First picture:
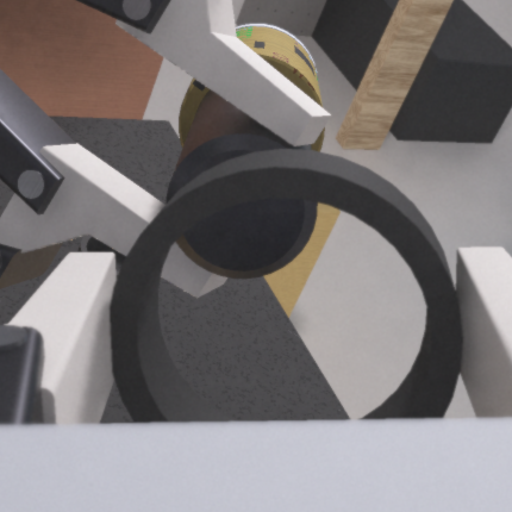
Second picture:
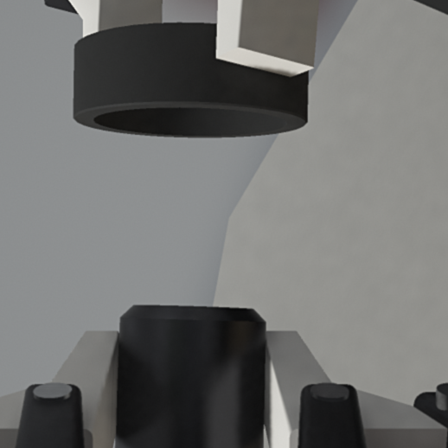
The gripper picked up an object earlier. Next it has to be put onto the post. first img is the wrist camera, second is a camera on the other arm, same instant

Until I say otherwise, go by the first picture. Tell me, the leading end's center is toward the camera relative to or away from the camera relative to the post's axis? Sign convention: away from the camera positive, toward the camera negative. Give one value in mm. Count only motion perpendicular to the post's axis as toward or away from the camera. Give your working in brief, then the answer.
The first picture: leading end at (291, 308), post at (241, 211)
The second picture: leading end at (190, 123), post at (193, 306)
Let g be the gap along the axis, d the offset away from the first picture's camera, and s the offset to the right in the first picture
s ≈ 7.3 mm
In the first picture it looks 11.0 mm out along the axis: 0.3 g + 0.95 d - 0.07 s = 11.0
In the second picture it looks 31.1 mm out along the axis: 1.0 g - 0.01 d - 0.01 s = 31.1
Solving: g = 31.2 mm, d = 2.3 mm
So: 2.3

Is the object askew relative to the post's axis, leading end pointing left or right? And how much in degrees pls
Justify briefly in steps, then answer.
Leading end at (291, 308)
10 mm back along its center line: (284, 336)
If it were straight, that would be at (291, 342)
The difference has a component of 7.8 px left
At about 8.9 px/mm, that's 7.8 / 8.9 = 0.9 mm
Its rear end leans asin(0.9 / 10) = 5° that way, so its leading end points right
So: right, 5°

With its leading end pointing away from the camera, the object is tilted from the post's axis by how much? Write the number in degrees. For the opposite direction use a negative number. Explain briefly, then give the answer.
If it were straight, the object would be seen about 22° from end-on
It's seen about 19° from end-on
Its rear end leans 22 - 19 = 3° toward the camera, so its leading end points away from the camera
So: 3
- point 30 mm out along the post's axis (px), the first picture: (232, 284)
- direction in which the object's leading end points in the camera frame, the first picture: [0.07, -0.19, 0.98]
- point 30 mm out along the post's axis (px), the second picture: (199, 119)
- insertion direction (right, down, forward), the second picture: [-0.03, 1.00, -0.09]
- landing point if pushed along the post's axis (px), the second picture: (184, 307)
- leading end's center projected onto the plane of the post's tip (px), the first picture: (289, 229)

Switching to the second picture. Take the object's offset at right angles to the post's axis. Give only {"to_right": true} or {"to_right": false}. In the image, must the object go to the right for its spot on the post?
{"to_right": true}
